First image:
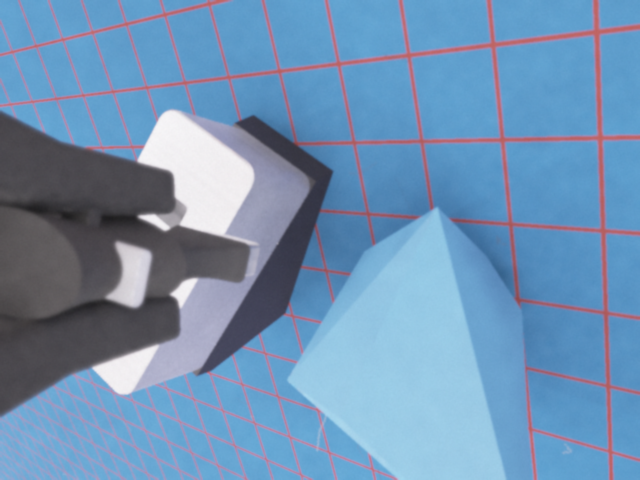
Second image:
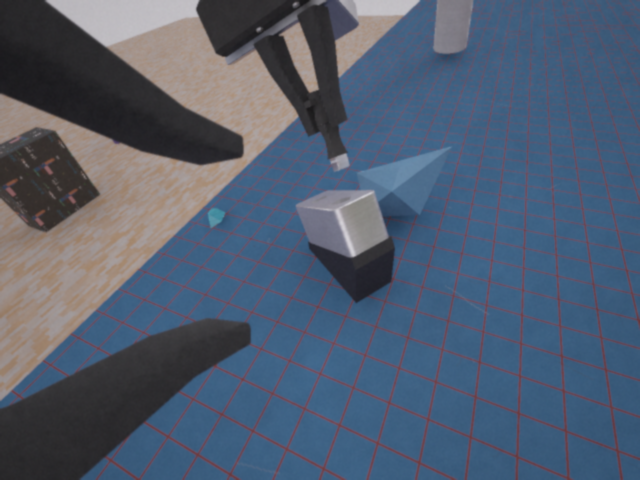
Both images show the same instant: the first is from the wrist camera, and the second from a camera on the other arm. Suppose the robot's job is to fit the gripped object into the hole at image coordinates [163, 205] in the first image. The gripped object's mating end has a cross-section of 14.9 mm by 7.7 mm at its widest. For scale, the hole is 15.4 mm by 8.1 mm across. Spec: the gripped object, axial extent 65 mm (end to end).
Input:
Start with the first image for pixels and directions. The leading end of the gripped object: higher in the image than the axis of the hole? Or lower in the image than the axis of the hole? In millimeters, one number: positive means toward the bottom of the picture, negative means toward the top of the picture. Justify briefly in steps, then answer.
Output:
Leading end at [231, 252], hole at [163, 205]
Gap along the axis ≈ 14.8 mm
Pushed straight in, it lands at [261, 250]
Its miss has a component of 44.2 px toward the bottom of the picture
Scale that way ≈ 3.71 px/mm
Offset = 44.2 / 3.71 = 11.9 mm
=> +11.9
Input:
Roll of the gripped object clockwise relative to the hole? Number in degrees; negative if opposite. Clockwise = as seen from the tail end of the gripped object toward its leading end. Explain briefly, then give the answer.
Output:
Across its leading end, its midline runs from [227, 267] to [234, 237]
Matched to the hole, that would run from [223, 265] to [238, 239]
So it's rolled about 21° anticlockwise
=> -21
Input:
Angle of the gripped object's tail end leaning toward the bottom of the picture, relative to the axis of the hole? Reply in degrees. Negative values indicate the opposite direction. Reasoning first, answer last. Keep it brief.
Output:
Leading end at [231, 252]
50 mm back along its center line: [85, 258]
If it were straight, that would be at [68, 261]
The difference has a component of 3.2 px toward the top of the picture
At about 6.15 px/mm, that's 3.2 / 6.15 = 0.5 mm
Its tail end leans asin(0.5 / 50) = 1° that way, so its leading end points toward the bottom of the picture
=> -1
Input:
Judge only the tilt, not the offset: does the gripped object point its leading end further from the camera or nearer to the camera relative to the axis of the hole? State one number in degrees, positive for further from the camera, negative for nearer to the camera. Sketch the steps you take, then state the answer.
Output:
If it were straight, the gripped object would be seen about 32° from end-on
It's seen about 28° from end-on
Its tail end leans 32 - 28 = 4° nearer to the camera, so its leading end points further from the camera
=> +4
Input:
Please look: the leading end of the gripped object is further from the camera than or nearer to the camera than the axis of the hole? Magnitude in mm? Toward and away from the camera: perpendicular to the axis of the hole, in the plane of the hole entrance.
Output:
31.3 mm nearer
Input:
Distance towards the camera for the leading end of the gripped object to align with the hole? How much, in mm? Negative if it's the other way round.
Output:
-31.3
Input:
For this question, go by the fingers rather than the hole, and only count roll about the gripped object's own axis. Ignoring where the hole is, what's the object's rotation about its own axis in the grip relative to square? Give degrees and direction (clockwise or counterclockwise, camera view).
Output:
16° clockwise
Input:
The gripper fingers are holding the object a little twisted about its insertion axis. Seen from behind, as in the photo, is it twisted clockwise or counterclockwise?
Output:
Clockwise
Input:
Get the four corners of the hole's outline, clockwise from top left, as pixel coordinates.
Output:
[151, 177], [189, 208], [175, 232], [138, 202]
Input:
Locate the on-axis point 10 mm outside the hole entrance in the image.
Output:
[139, 203]
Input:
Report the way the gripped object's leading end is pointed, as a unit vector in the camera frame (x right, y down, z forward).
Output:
[0.34, -0.02, 0.94]
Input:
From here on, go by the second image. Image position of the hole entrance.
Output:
[319, 199]
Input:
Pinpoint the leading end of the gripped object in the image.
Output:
[341, 168]
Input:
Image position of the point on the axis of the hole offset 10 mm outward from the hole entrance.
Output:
[315, 188]
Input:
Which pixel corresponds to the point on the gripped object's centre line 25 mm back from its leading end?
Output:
[333, 140]
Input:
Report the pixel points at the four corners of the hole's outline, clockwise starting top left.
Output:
[309, 203], [325, 195], [329, 196], [313, 203]
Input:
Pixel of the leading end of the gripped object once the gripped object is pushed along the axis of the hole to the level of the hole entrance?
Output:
[347, 184]
